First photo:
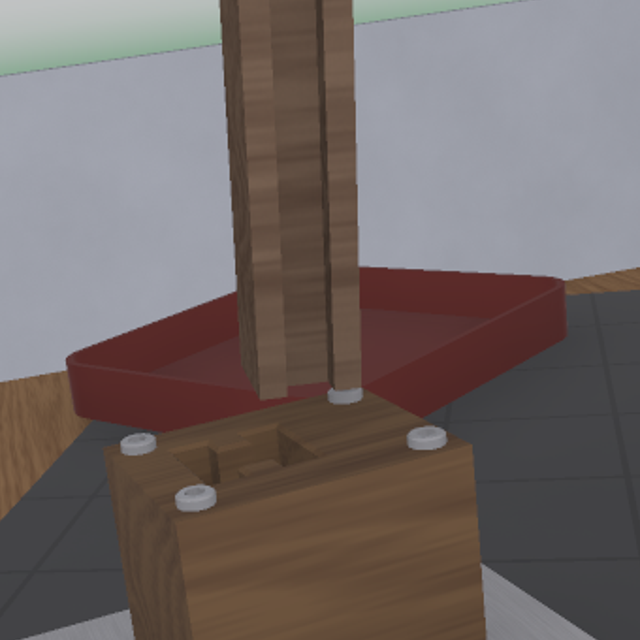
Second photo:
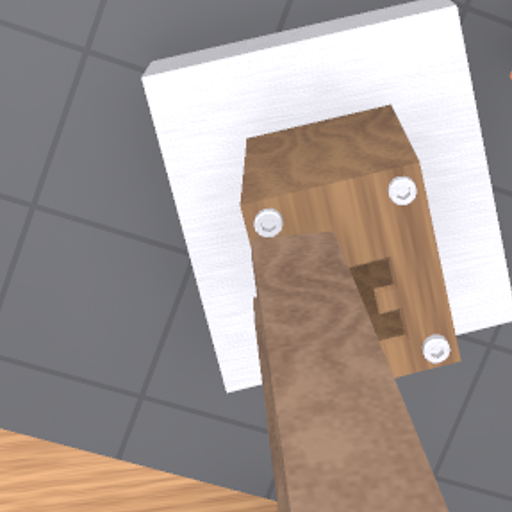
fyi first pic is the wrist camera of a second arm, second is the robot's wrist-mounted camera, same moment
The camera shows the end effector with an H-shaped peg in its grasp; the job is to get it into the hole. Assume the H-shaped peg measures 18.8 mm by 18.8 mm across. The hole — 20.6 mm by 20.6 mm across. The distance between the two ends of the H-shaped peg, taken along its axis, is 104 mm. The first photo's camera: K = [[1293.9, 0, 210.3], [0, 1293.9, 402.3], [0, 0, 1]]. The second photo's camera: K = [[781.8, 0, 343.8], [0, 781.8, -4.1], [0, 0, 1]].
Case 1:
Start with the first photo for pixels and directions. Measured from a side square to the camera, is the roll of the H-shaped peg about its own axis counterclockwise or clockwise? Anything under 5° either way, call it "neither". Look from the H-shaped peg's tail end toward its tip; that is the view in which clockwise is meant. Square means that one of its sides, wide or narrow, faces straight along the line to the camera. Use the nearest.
counterclockwise

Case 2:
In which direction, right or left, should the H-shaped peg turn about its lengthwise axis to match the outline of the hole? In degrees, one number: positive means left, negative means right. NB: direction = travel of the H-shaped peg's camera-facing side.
-11

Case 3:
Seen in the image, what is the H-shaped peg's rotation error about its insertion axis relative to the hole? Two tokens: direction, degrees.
clockwise 11

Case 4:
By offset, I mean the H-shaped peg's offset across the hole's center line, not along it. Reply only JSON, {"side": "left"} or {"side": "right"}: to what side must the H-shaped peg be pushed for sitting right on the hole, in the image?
{"side": "left"}

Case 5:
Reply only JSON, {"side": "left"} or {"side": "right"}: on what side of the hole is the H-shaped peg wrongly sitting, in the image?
{"side": "right"}

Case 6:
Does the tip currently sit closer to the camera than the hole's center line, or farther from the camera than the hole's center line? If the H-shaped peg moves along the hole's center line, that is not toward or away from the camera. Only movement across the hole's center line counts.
farther

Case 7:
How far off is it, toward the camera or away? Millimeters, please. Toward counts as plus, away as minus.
-16.7 mm

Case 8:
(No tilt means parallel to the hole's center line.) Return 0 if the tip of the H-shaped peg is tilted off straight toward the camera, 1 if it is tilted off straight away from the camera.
1

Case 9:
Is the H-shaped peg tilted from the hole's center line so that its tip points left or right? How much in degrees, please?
left, 4°

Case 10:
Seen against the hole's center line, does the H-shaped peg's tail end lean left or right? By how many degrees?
right, 4°
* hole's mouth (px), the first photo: (244, 452)
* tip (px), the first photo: (299, 376)
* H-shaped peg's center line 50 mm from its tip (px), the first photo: (288, 105)
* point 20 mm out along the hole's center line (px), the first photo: (230, 344)
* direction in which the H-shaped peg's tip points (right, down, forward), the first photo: [0.06, 0.92, 0.38]
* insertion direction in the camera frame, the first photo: [0.13, 0.95, 0.30]
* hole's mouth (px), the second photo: (355, 308)
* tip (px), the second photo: (294, 274)
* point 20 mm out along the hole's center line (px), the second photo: (365, 360)
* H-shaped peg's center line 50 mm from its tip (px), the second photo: (328, 413)
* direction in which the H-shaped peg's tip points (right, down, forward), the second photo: [-0.18, -0.11, 0.98]
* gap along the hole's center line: 7.7 mm
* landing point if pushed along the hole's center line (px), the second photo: (293, 257)
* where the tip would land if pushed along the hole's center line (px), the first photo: (304, 415)

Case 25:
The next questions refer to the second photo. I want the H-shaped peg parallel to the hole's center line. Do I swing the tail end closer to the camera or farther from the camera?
farther

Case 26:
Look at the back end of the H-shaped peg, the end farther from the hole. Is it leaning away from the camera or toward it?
Toward it
